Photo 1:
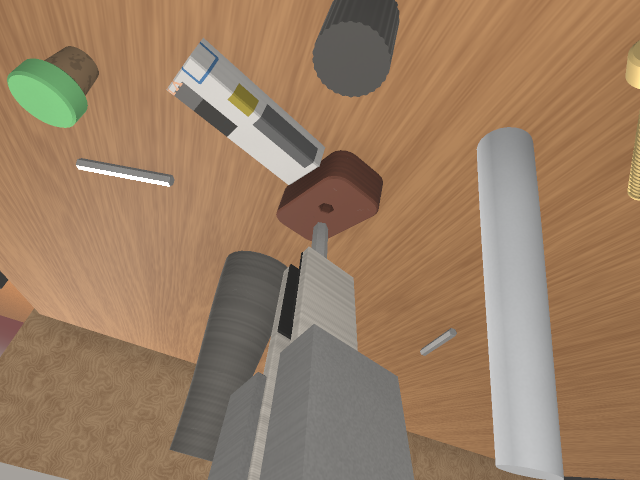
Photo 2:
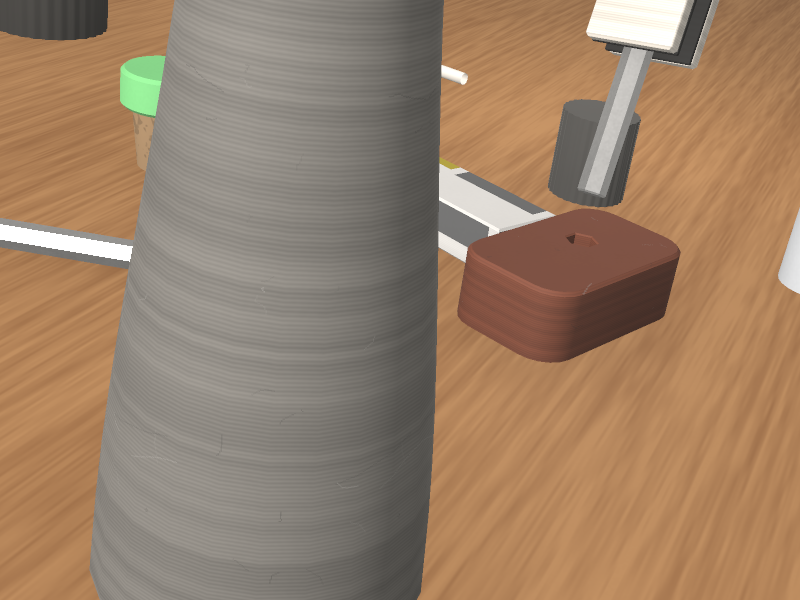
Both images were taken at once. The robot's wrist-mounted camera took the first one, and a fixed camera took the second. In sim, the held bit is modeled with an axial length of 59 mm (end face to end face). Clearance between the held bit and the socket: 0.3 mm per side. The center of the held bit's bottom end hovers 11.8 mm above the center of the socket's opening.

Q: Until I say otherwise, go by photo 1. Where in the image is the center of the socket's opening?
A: (326, 208)
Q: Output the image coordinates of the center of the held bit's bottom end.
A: (320, 227)
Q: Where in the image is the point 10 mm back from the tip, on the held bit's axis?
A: (320, 239)
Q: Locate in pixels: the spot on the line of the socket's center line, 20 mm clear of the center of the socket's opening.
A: (317, 242)
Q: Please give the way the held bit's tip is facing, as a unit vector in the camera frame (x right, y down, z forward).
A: [0.05, -0.53, 0.84]
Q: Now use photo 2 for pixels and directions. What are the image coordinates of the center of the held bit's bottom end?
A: (590, 194)
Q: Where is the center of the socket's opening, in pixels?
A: (581, 239)
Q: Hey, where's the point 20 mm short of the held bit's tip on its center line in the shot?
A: (617, 112)
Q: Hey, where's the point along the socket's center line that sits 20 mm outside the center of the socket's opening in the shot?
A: (598, 161)
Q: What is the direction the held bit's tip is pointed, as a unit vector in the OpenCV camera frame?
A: [-0.31, 0.95, 0.05]
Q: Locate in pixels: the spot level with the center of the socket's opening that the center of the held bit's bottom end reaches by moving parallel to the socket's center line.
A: (581, 239)
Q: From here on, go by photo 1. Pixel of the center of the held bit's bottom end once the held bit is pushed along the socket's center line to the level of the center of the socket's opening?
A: (326, 208)
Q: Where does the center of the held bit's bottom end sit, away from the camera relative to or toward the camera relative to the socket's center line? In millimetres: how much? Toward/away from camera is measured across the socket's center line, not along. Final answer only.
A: 0.0 mm
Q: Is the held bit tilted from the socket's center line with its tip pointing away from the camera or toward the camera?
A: away
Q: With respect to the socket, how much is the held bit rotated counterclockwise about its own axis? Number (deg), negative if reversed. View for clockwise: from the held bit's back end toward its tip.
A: 3
